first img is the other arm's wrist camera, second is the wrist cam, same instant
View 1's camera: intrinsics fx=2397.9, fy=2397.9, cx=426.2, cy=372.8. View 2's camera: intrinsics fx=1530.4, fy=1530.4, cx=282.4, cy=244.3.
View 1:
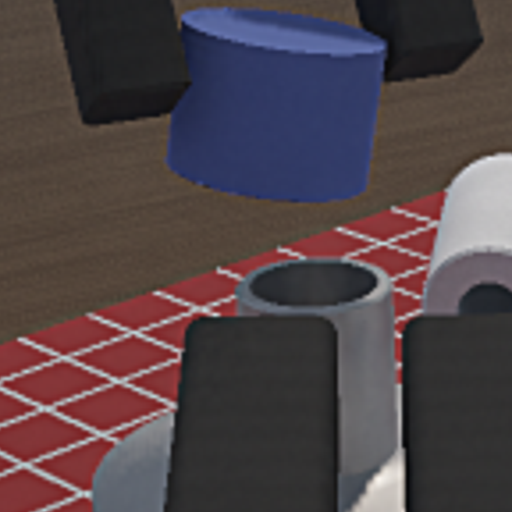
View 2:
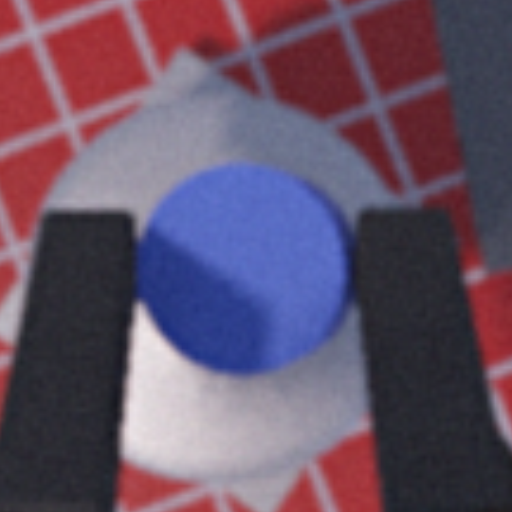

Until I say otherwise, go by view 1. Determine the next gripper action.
Tilt the held cap's tail end 10° left and 4° towards the camera, pivoting on its leading end. Move the held cap 4 mm right and 4 mm away from the camera. Then guide it straight on.
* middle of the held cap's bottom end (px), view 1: [266, 175]
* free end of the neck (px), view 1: [314, 283]
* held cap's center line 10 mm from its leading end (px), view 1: [278, 76]
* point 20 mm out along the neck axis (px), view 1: [305, 96]
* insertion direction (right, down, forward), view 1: [0.03, 0.92, 0.39]
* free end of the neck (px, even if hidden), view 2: [215, 291]
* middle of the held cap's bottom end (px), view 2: [265, 267]
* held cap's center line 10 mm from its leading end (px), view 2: [247, 269]
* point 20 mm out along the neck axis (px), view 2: [211, 295]
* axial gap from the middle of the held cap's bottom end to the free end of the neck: 13 mm
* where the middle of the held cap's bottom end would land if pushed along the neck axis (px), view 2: [264, 266]
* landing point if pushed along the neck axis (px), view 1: [273, 301]
